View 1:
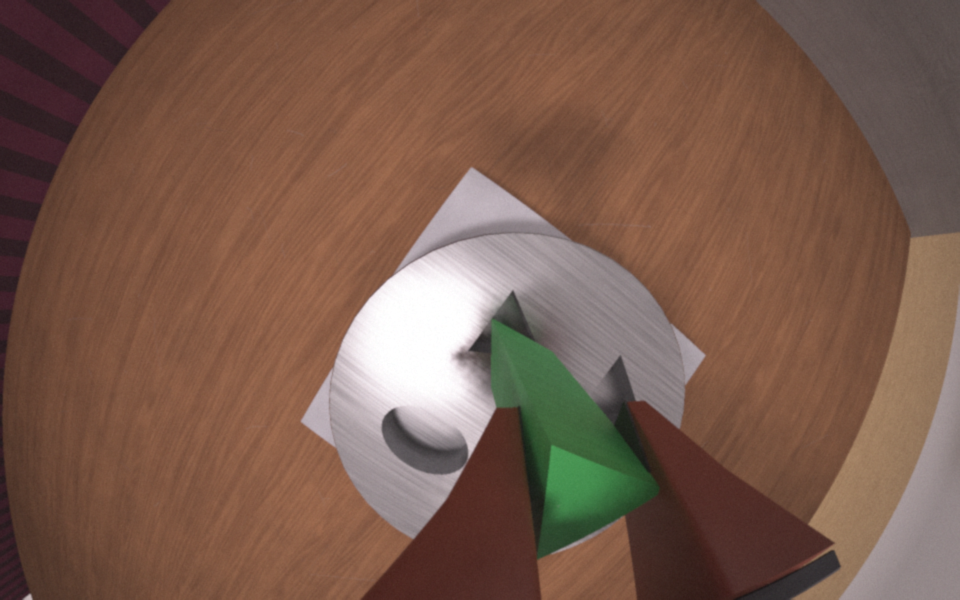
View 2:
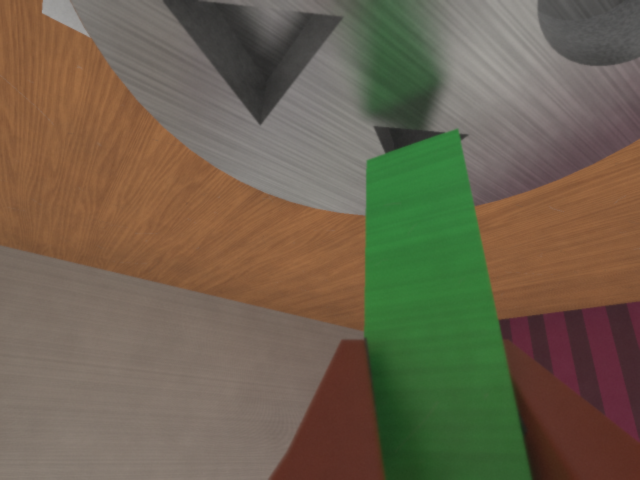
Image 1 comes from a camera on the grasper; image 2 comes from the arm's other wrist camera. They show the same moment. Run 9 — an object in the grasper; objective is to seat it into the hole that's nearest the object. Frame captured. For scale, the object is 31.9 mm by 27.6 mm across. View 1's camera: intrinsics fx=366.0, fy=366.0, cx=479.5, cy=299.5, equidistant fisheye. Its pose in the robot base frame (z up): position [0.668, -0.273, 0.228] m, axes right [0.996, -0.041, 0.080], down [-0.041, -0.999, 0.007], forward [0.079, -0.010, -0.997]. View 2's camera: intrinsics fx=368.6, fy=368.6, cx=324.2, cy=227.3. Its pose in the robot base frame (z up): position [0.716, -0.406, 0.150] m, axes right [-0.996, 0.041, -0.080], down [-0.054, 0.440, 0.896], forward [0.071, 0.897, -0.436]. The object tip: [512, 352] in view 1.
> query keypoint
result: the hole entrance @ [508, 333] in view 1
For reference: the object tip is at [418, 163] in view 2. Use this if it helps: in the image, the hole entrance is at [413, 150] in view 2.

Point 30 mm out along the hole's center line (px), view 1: [514, 347]
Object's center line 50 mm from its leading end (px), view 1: [537, 402]
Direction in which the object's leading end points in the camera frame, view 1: [-0.07, -0.18, 0.98]
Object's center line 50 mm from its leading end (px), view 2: [431, 291]
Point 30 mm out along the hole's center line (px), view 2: [422, 215]
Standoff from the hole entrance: 12.1 mm
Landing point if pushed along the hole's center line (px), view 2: [414, 138]
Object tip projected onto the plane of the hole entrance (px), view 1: [509, 346]
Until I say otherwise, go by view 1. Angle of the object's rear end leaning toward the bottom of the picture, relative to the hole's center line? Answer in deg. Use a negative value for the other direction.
4
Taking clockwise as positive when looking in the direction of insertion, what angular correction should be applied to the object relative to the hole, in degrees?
36°
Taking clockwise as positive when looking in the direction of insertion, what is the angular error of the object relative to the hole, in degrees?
-36°
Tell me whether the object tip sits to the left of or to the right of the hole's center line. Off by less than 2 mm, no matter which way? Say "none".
none
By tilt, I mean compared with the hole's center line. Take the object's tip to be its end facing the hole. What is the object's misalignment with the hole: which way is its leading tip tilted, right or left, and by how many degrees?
Left, 4 degrees
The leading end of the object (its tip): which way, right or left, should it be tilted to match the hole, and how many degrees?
Right, 4°
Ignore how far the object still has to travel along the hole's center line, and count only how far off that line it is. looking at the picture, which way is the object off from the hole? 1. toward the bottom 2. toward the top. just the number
1
